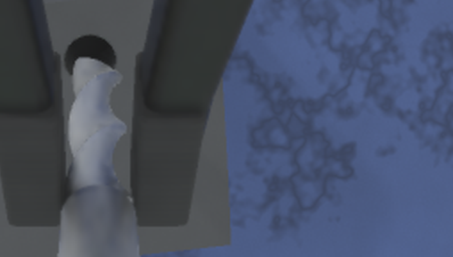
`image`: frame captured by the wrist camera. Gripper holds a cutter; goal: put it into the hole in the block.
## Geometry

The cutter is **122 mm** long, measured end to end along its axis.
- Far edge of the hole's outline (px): [90, 85]
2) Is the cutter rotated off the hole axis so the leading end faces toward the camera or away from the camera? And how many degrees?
3° toward
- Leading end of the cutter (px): [97, 71]
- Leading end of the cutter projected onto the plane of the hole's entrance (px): [97, 59]
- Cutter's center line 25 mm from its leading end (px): [97, 111]
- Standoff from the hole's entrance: 11.2 mm
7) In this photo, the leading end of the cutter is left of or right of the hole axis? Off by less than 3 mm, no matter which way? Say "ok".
ok
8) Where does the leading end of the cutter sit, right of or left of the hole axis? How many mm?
1.8 mm right
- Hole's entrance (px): [90, 60]
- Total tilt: 3°
